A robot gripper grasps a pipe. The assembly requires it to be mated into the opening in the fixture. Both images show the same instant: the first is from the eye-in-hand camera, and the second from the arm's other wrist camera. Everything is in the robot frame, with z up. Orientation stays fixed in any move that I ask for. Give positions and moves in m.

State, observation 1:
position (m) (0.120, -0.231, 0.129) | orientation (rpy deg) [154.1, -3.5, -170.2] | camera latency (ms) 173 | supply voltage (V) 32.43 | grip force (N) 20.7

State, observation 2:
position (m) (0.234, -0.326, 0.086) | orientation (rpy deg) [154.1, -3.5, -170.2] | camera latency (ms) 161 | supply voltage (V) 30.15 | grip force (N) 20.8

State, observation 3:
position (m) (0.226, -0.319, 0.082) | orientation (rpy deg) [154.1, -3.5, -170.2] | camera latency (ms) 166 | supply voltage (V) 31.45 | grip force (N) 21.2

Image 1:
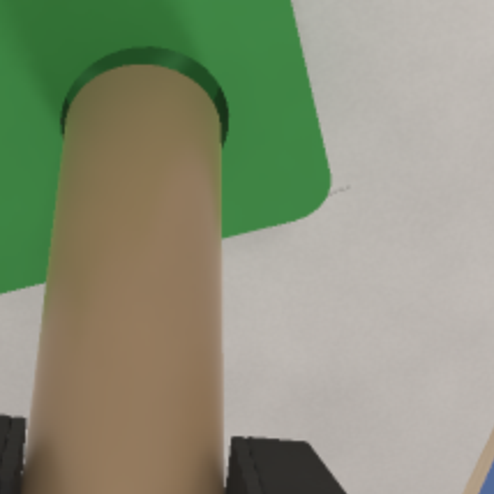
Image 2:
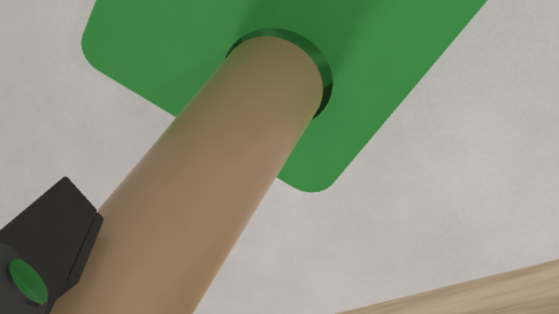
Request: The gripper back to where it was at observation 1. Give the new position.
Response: (0.120, -0.231, 0.129)

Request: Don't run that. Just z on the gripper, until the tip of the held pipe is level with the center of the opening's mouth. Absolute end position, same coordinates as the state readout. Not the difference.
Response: (0.226, -0.319, 0.080)

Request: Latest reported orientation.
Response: [154.1, -3.5, -170.2]
